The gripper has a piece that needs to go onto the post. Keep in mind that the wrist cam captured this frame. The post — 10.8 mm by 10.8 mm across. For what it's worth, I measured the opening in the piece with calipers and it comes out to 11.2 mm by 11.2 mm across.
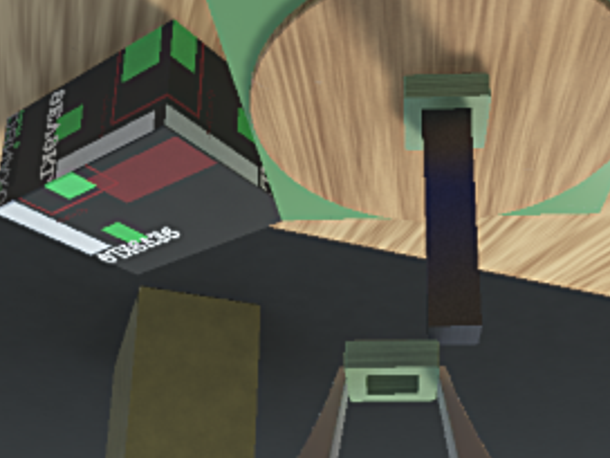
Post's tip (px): (454, 335)
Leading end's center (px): (392, 358)
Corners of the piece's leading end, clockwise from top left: (344, 340), (439, 338), (434, 374), (350, 375)
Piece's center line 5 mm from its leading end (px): (392, 380)
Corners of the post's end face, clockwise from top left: (428, 326), (482, 325), (478, 344), (428, 345)
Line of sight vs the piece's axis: 67°
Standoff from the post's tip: 3.2 mm
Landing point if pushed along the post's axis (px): (392, 344)
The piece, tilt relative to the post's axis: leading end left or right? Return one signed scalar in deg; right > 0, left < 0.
0
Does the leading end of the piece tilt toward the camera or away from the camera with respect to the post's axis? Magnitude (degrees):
4° away
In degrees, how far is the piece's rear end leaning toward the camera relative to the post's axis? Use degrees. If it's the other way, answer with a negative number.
+4
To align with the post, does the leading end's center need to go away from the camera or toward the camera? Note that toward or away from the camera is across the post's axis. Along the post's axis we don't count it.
Toward
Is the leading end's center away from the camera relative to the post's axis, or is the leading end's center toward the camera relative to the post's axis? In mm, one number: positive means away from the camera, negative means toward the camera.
+4.2
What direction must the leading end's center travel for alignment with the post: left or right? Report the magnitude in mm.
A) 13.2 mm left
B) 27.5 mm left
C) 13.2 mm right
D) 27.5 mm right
C
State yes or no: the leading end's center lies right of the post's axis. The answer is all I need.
No
